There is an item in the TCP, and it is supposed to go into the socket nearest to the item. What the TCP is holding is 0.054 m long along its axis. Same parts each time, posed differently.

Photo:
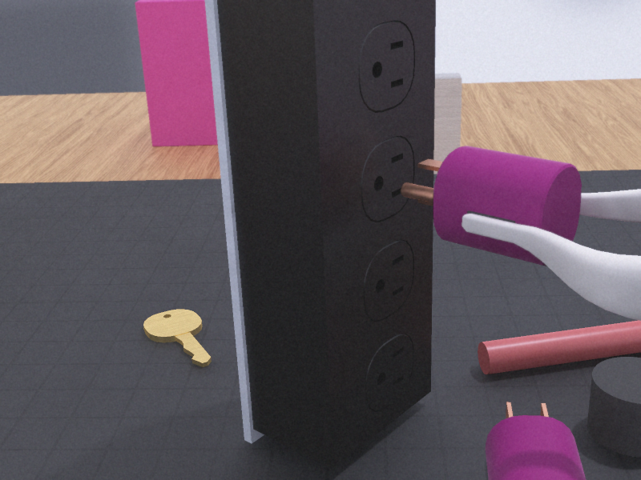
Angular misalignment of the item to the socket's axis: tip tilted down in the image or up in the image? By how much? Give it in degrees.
0.0 deg
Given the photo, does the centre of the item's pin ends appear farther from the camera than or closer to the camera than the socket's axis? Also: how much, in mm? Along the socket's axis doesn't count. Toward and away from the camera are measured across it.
0 mm
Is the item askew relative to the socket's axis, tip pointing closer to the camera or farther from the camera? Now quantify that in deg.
0.0 deg
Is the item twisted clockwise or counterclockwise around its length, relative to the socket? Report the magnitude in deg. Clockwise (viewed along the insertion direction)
0.0 deg
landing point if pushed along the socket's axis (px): (388, 179)
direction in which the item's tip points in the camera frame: [-0.76, -0.22, 0.61]
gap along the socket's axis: 11 mm

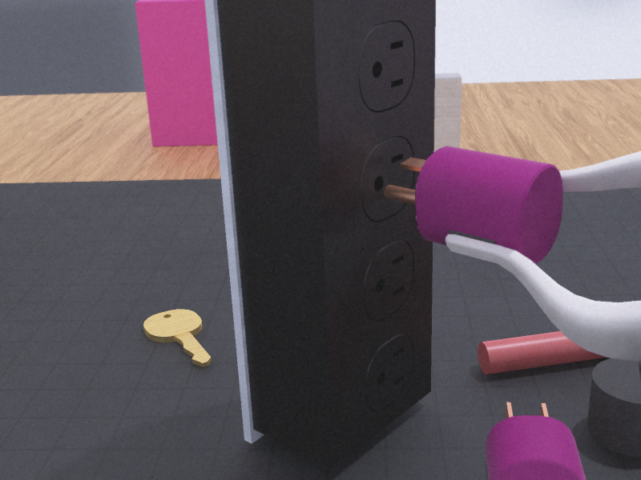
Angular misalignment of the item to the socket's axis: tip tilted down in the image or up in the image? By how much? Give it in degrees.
0.0 deg
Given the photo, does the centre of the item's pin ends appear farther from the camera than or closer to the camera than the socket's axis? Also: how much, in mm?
closer, 3 mm
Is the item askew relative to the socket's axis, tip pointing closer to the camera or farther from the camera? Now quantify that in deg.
0.0 deg
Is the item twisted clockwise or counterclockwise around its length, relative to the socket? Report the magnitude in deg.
counterclockwise, 6.6 deg
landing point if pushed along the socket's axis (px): (383, 181)
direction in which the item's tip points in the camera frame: [-0.76, -0.22, 0.61]
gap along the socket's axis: 6 mm
